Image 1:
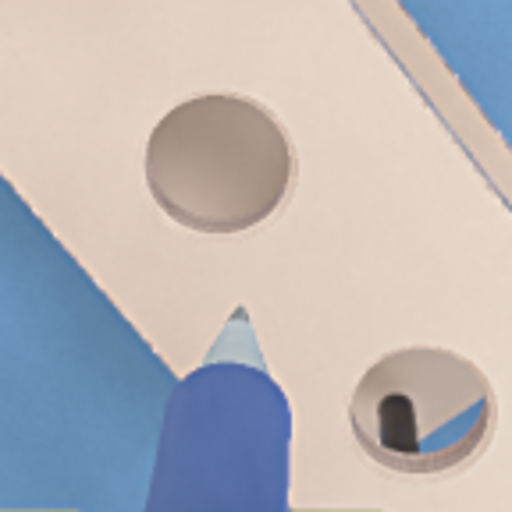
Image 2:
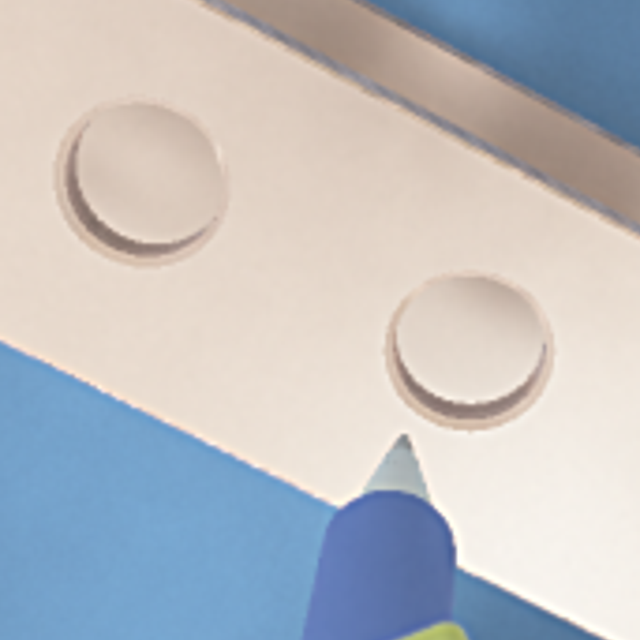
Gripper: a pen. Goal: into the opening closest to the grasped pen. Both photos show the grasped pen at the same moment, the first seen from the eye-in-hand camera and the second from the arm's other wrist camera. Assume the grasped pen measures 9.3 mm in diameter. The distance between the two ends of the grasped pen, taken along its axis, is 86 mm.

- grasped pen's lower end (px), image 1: (240, 310)
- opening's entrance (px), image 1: (216, 168)
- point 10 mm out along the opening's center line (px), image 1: (210, 199)
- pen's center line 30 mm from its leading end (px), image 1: (220, 479)
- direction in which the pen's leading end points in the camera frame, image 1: [0.00, -0.31, 0.95]
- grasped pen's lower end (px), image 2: (403, 439)
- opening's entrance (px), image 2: (469, 351)
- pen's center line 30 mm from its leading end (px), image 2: (381, 613)
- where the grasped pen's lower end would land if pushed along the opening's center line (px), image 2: (417, 330)
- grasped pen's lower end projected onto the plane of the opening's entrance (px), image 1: (253, 205)
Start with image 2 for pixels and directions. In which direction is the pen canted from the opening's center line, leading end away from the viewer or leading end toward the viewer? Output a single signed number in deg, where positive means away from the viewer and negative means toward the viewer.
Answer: 0
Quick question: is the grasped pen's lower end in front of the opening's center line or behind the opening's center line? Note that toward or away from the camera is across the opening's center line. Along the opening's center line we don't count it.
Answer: in front
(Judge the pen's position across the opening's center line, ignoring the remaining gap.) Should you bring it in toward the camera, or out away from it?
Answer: Out away from it
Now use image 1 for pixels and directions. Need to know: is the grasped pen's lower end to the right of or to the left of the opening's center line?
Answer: right
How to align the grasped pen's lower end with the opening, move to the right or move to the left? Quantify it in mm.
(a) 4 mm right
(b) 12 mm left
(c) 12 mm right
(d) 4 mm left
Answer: d
